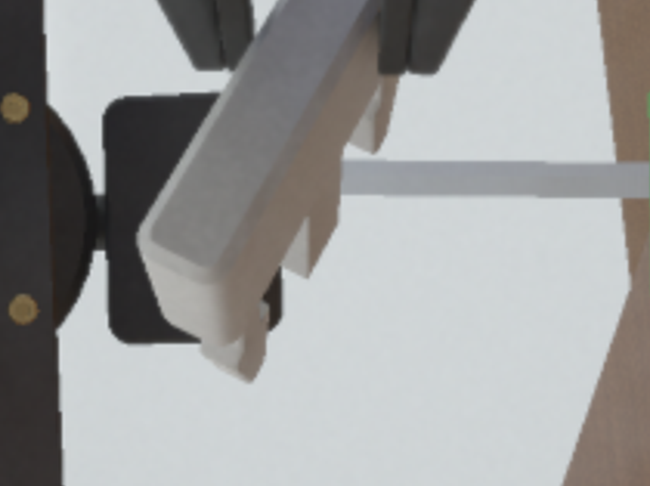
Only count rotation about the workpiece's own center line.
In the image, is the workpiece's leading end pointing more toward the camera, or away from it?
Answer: Away
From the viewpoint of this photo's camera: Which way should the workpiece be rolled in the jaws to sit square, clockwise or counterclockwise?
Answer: Counterclockwise
